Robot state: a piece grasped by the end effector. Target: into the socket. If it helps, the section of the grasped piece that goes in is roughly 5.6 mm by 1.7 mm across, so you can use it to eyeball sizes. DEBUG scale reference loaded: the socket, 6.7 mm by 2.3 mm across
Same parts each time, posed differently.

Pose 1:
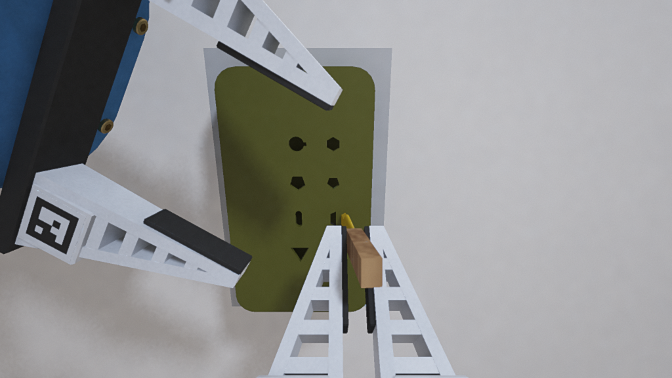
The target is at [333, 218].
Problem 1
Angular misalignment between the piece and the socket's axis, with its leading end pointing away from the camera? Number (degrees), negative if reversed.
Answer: 10
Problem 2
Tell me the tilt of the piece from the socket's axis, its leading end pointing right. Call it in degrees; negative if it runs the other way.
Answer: -5
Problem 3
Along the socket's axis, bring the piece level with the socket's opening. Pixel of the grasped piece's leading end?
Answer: [343, 218]
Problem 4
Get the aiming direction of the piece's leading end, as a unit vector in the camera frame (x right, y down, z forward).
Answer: [-0.09, -0.12, 0.99]

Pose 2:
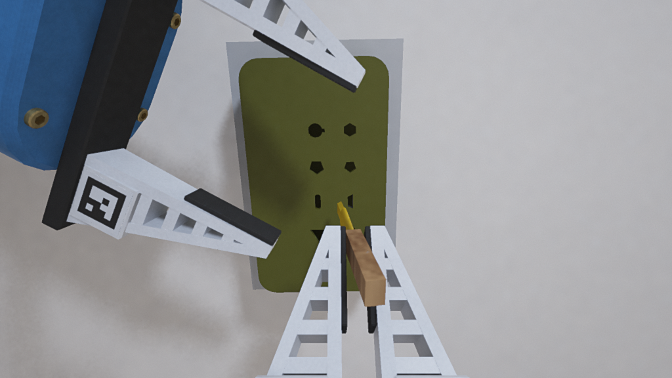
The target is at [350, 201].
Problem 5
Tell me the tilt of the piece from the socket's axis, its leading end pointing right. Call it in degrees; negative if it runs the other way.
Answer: -8
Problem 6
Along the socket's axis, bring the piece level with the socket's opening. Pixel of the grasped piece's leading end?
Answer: [338, 199]
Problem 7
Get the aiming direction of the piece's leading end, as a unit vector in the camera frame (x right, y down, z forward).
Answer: [-0.13, -0.28, 0.95]

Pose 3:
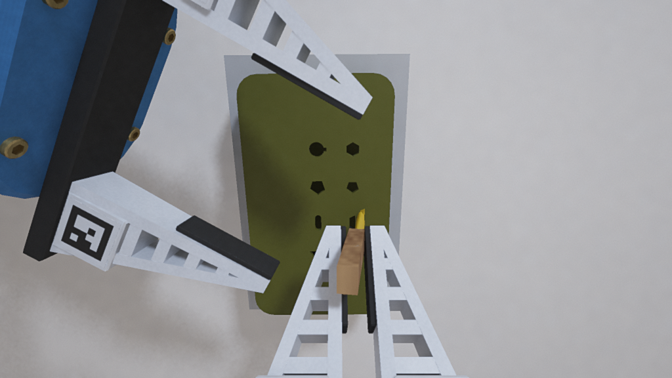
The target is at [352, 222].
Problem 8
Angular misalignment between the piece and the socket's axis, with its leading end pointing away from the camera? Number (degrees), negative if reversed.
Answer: 8
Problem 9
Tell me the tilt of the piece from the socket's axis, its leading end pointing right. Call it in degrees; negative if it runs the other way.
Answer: 7
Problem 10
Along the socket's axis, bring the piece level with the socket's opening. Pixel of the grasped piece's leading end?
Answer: [362, 213]
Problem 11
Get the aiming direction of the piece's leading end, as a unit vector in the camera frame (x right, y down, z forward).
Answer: [0.14, -0.18, 0.97]

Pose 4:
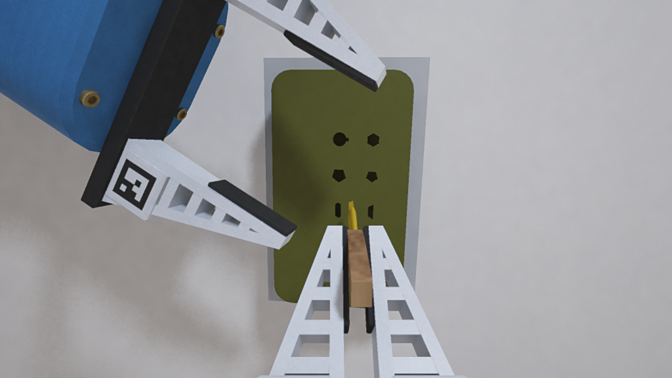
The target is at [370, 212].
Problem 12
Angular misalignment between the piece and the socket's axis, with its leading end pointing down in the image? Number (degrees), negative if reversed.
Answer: -7
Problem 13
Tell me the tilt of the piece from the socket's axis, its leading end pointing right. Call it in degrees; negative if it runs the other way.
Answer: -6
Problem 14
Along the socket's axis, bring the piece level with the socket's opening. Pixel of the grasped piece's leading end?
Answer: [351, 202]
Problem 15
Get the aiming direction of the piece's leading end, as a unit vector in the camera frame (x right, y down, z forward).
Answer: [0.00, -0.29, 0.96]

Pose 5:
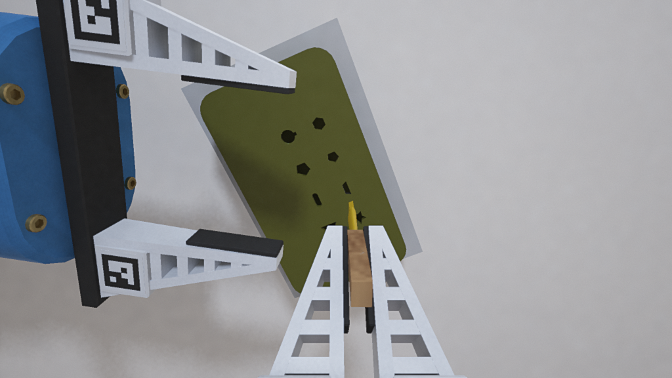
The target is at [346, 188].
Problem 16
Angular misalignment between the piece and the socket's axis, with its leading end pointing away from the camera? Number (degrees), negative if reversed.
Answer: 2
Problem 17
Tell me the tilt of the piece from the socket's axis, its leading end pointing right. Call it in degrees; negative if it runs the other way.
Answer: 1
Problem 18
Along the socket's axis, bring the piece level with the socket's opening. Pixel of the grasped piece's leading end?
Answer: [348, 195]
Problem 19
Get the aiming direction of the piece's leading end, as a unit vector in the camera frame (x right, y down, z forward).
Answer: [0.00, -0.29, 0.96]

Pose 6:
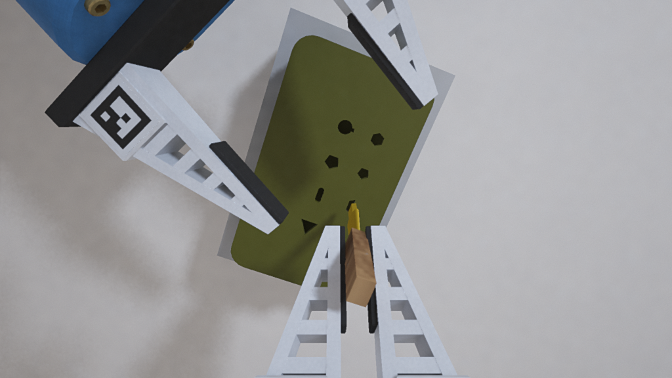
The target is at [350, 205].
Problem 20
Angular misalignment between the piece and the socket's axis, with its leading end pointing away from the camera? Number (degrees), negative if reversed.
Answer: 1
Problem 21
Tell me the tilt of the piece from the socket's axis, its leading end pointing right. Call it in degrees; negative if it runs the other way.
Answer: 0
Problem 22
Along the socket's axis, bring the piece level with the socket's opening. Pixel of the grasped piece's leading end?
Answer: [350, 201]
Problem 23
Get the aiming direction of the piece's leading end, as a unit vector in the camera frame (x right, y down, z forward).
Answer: [0.01, -0.27, 0.96]

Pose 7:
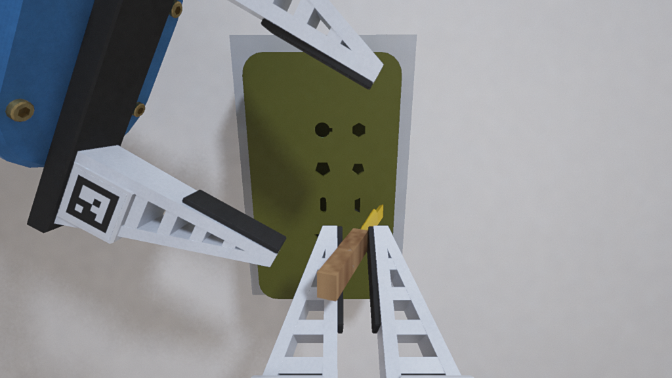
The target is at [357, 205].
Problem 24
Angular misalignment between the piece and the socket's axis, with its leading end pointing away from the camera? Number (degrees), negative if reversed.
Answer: 8
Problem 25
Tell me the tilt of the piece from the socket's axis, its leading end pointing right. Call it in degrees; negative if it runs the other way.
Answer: 19
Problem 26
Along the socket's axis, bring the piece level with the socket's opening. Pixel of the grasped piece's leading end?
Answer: [379, 206]
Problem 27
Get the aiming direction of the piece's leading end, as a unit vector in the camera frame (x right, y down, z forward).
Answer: [0.35, -0.25, 0.90]

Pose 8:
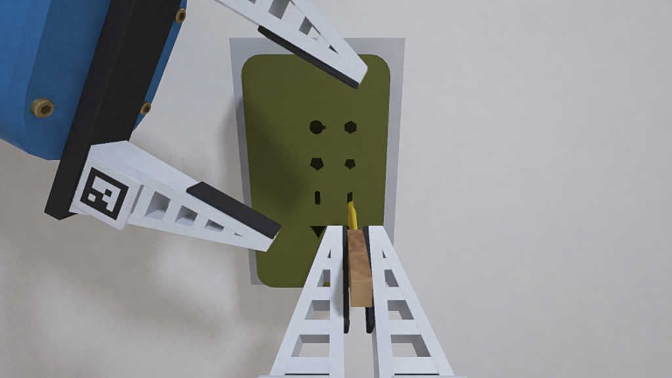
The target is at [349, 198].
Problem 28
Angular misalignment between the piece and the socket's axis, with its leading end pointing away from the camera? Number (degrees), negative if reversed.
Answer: 0
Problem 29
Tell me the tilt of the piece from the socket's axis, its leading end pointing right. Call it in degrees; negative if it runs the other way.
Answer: 0
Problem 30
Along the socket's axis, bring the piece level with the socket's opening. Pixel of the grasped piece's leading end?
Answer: [349, 198]
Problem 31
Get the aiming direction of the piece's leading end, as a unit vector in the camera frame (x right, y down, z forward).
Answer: [0.00, -0.29, 0.96]
